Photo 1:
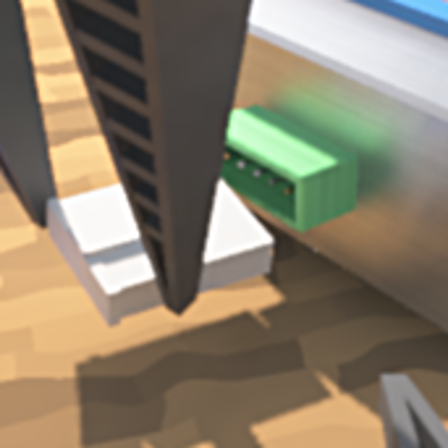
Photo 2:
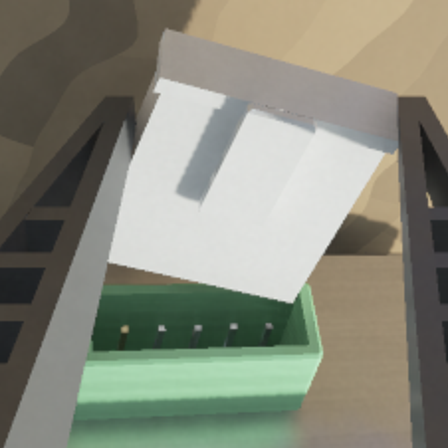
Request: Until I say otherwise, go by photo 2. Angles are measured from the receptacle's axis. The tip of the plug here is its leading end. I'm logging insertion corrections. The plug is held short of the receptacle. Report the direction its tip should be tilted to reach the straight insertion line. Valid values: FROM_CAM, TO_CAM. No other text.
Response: FROM_CAM
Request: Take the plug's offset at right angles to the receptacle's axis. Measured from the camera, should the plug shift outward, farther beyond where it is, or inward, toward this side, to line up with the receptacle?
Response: Inward
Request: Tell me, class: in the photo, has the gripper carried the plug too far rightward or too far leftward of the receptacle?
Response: It has carried it too far leftward.
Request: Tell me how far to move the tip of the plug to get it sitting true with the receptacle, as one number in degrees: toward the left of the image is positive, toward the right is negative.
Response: -8°
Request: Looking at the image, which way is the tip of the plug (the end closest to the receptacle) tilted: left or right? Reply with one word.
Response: left
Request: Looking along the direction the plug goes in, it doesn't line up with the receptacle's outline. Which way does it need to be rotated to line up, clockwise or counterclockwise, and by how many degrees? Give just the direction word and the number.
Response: counterclockwise 10
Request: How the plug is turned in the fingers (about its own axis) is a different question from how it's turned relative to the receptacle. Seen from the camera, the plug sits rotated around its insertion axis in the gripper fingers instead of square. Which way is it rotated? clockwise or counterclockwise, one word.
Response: counterclockwise
